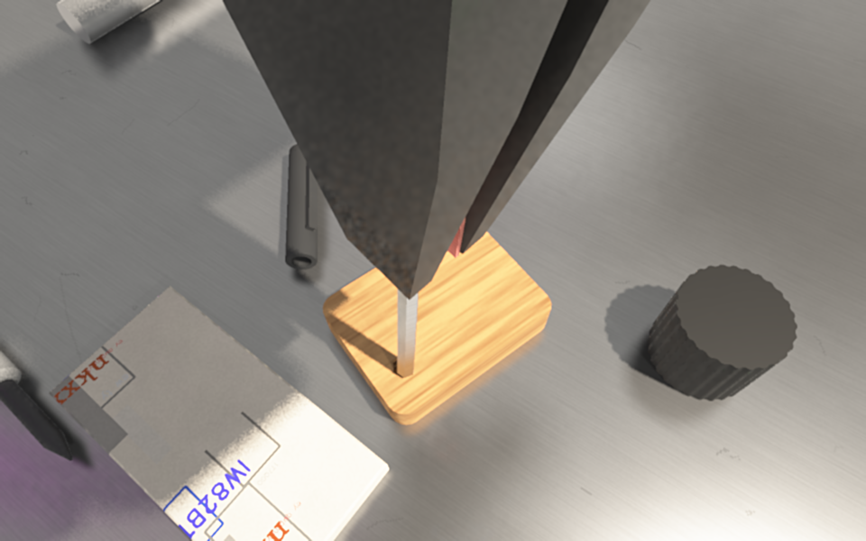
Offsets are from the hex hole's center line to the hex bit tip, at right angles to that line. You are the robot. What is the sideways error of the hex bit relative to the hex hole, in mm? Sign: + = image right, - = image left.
+0.8 mm
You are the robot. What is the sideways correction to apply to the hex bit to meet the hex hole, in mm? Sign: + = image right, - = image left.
-0.8 mm
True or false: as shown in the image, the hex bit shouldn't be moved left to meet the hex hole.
False
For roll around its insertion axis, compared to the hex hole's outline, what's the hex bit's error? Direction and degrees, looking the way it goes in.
Clockwise 12.8°
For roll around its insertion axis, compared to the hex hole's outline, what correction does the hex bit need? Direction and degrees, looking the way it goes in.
Counterclockwise 12.8°
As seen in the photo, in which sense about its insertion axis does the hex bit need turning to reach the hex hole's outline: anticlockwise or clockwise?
anticlockwise
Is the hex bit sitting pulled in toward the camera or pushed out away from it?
Pulled in toward the camera, 1.6 mm.
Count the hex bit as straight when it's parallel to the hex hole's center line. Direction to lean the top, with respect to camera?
Toward the camera.
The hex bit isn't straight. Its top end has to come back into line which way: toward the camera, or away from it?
toward
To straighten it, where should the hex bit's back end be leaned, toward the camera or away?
It should be leaned toward the camera.
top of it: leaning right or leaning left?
right
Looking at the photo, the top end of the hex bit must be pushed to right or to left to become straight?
left
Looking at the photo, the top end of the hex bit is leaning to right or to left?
right
